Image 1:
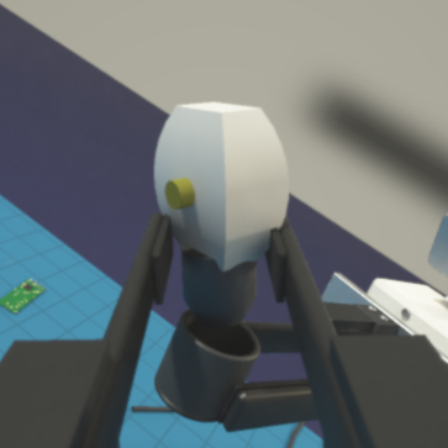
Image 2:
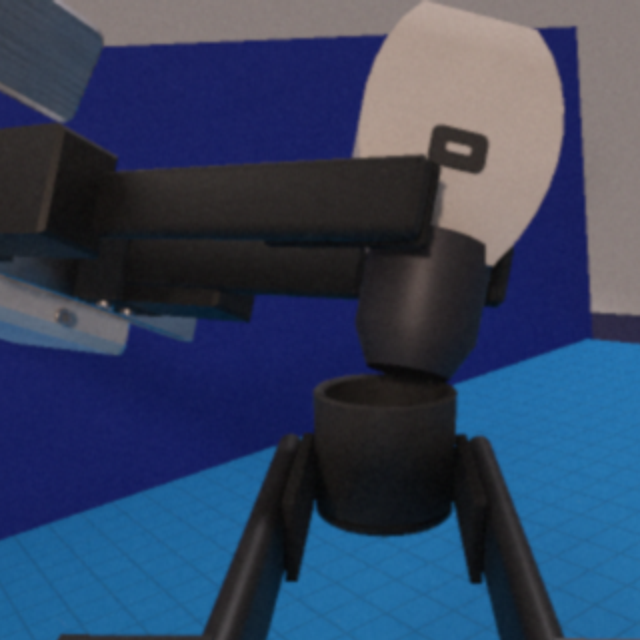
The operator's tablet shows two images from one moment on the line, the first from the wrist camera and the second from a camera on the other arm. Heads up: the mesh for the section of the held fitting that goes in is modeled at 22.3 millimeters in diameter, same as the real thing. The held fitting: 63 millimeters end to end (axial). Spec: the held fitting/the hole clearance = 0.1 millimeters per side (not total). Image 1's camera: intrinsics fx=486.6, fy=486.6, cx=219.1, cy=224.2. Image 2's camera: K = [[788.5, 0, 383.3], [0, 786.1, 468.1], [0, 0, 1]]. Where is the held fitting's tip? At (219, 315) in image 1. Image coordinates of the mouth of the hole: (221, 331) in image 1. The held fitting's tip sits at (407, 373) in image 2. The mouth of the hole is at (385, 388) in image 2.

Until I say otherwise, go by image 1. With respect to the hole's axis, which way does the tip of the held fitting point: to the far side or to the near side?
far side
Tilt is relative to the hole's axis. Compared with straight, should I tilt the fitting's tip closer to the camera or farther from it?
Closer to the camera.
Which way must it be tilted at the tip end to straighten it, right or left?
left
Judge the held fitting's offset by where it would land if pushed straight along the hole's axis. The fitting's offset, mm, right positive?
-2.4 mm
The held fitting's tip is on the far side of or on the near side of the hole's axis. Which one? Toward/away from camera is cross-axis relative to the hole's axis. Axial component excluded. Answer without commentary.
far side
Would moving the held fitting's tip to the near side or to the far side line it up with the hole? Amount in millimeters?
near side, 3.2 mm
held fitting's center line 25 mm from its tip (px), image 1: (219, 239)
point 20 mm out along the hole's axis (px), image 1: (247, 275)
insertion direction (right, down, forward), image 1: [-0.38, 0.88, 0.28]
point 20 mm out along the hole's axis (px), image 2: (386, 277)
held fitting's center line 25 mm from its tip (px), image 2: (433, 238)
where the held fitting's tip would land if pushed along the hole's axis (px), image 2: (407, 389)
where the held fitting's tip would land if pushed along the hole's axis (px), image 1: (216, 323)
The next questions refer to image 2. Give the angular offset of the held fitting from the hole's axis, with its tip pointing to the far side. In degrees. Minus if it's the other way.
-21
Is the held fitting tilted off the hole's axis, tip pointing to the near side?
yes
